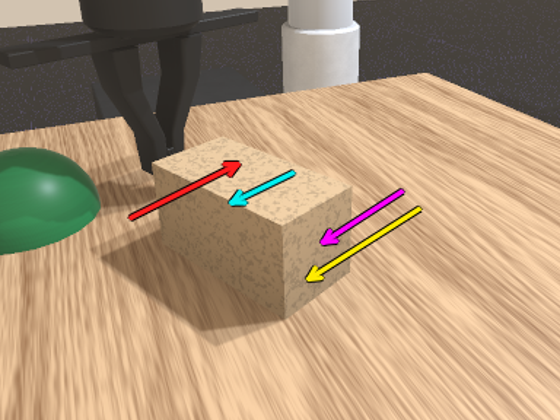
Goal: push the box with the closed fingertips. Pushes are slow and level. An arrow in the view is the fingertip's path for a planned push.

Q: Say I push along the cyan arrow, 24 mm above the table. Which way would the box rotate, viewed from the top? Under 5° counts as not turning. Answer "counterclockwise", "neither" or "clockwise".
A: counterclockwise
